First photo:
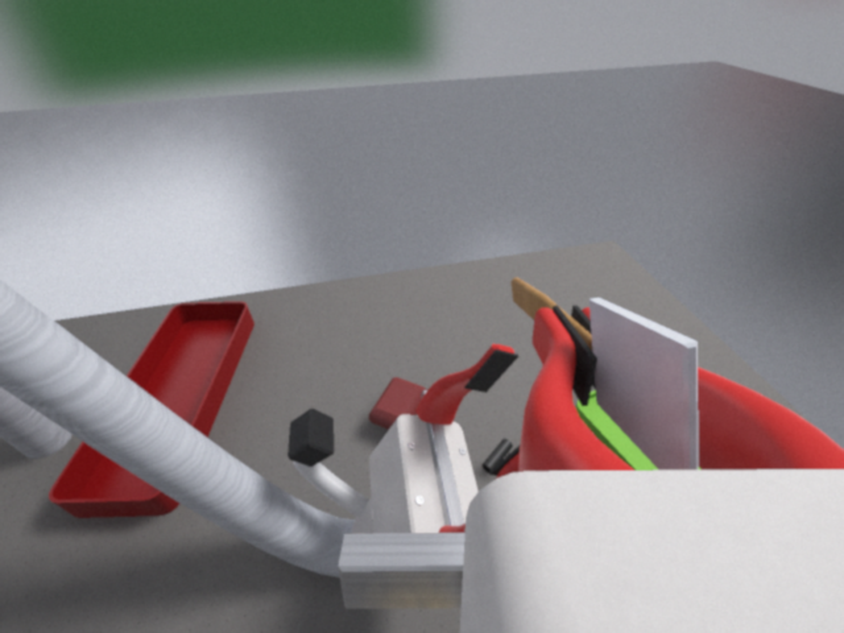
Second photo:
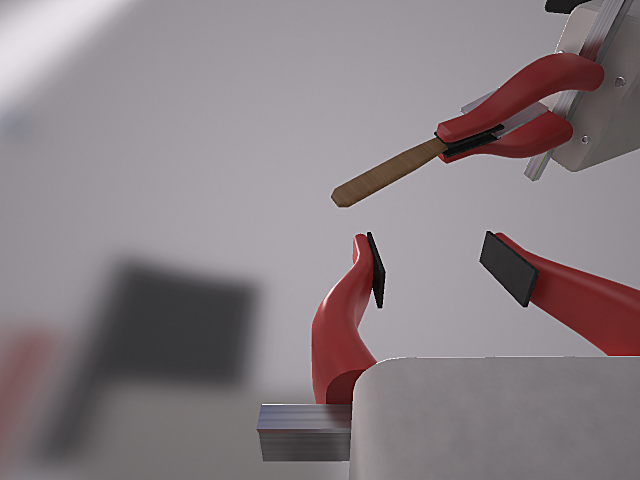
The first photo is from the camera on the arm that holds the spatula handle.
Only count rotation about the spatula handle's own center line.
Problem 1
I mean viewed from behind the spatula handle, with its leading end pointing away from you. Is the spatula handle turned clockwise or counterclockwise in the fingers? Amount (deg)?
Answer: 9° counterclockwise
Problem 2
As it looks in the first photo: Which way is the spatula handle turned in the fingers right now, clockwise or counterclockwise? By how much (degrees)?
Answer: 9° counterclockwise
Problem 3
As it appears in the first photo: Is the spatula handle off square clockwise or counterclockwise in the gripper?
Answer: counterclockwise
